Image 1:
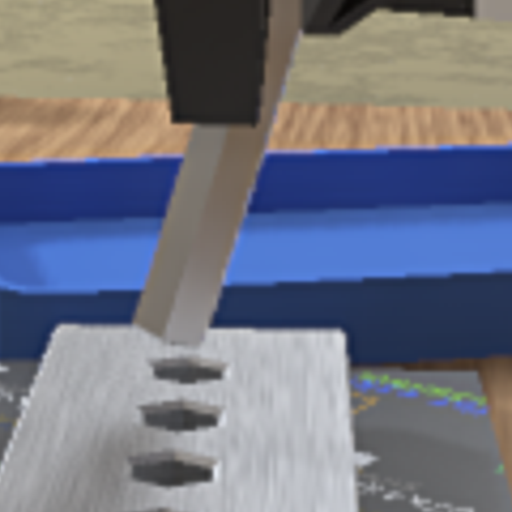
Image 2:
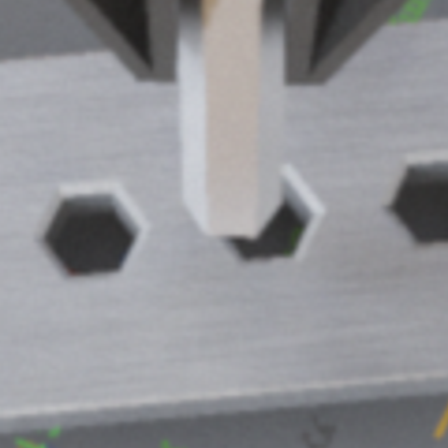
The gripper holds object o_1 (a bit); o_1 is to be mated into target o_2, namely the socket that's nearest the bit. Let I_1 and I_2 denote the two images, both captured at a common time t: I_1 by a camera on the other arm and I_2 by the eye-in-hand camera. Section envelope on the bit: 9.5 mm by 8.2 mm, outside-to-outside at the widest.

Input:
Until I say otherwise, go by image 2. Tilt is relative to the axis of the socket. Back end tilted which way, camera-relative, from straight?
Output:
Away from the camera.

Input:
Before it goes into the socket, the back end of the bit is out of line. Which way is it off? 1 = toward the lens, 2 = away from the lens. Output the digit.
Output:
2

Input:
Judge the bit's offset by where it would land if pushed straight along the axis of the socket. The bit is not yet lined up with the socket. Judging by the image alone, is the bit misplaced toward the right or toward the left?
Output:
Toward the left

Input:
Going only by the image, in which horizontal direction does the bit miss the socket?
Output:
Leftward

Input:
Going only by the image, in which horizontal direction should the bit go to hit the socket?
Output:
Rightward

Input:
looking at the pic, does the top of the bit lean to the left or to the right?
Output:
left

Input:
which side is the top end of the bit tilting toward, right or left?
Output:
left

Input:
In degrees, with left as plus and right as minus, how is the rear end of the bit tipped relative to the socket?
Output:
+2°

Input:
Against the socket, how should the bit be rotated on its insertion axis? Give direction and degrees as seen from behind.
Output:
Anticlockwise 7°

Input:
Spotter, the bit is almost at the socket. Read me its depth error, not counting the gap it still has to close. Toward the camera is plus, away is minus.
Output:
+2.3 mm

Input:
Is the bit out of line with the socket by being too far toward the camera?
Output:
Yes

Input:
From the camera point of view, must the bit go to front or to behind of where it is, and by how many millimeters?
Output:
To behind, 2.3 mm
